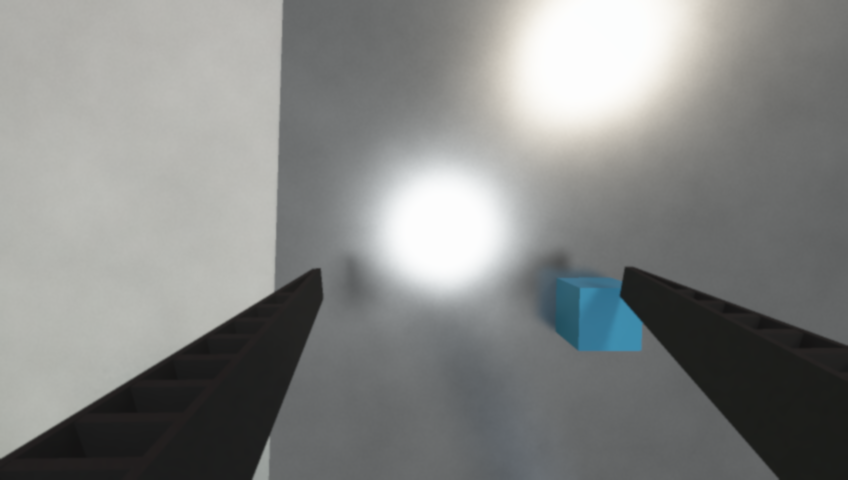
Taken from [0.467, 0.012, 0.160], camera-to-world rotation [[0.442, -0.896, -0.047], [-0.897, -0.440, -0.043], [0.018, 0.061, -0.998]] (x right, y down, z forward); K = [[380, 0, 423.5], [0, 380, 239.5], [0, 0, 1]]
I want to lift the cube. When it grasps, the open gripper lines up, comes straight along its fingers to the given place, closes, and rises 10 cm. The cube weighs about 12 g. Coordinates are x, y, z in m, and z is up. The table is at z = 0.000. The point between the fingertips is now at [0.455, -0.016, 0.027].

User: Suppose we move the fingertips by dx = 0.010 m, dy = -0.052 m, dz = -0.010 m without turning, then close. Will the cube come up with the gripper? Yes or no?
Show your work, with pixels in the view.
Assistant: Open fingertips: [463, 314] and [736, 312]
Their height above the table: 0.017 m
Way in: clear.
The fingers overlap it by 0.008 m from their tips.
Width at the pads: 0.022 m
Once gripped, the pads press on it head-on.
Weight: about 12 g
Center of mass: [595, 311]
The pads can hold that.
Answer: Yes

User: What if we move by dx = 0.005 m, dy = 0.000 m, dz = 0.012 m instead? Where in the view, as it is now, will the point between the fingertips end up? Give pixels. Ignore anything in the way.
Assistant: [485, 274]

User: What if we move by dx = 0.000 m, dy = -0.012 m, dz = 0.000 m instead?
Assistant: [504, 297]

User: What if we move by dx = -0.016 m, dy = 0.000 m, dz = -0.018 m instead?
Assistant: [449, 309]

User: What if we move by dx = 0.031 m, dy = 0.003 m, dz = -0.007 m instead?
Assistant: [501, 199]

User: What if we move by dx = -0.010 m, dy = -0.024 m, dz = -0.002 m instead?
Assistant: [520, 334]

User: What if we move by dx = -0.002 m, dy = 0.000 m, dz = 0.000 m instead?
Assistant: [470, 288]

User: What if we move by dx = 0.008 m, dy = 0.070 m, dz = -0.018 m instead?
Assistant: [316, 180]
